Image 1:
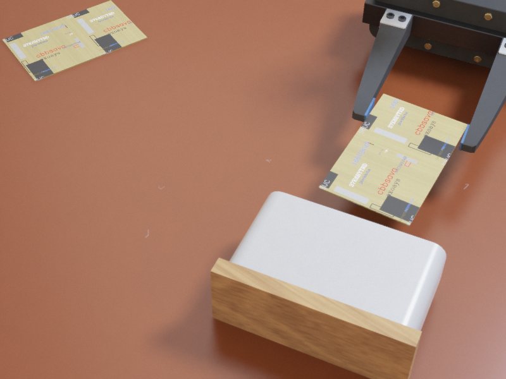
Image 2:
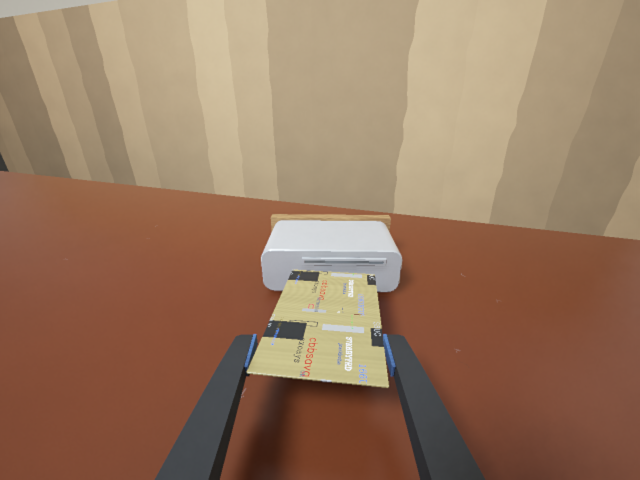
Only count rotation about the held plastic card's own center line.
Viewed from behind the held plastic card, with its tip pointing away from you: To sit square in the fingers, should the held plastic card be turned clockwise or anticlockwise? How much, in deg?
0 degrees

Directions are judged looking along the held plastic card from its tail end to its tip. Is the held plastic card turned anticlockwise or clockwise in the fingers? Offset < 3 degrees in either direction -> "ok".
ok
